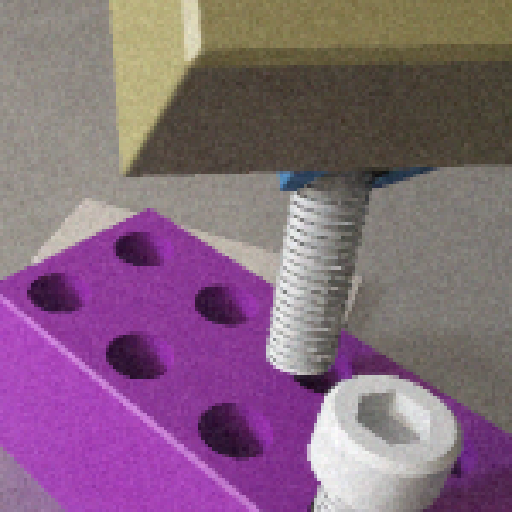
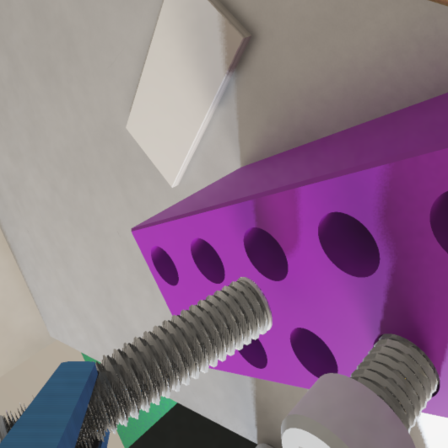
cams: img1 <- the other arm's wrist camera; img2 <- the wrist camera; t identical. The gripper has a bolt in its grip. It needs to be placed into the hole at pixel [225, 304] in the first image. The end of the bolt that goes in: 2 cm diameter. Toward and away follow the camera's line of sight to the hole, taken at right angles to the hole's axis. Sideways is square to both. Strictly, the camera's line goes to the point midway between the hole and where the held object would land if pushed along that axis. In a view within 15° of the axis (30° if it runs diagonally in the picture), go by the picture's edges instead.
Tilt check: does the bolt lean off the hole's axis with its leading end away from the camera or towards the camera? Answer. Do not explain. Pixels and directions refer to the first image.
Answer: Towards

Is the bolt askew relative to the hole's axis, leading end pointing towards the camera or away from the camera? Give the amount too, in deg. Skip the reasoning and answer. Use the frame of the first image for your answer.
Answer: 9° towards
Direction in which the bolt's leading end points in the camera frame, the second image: [0.78, -0.28, 0.56]
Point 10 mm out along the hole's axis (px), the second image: (188,274)
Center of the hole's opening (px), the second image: (207,261)
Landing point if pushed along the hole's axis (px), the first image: (292,383)
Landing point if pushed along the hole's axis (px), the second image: (276,285)
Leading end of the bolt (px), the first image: (299,358)
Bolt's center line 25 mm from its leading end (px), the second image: (191,342)

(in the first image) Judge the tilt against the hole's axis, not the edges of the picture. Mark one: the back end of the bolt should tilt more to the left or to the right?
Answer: right

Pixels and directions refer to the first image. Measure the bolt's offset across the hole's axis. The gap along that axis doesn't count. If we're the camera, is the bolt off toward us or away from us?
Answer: toward us

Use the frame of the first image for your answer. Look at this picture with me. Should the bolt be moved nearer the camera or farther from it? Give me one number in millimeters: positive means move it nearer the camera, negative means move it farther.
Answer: -30 mm
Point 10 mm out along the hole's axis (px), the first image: (230,281)
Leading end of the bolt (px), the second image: (255,302)

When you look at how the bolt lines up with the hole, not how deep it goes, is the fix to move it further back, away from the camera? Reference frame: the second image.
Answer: Yes

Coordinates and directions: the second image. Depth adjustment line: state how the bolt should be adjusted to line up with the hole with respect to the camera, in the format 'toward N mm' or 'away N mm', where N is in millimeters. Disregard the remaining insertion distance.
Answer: away 32 mm

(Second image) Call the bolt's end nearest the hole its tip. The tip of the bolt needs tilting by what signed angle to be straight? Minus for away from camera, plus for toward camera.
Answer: -6°

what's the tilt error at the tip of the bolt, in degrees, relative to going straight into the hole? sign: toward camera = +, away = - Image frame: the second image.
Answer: +6°
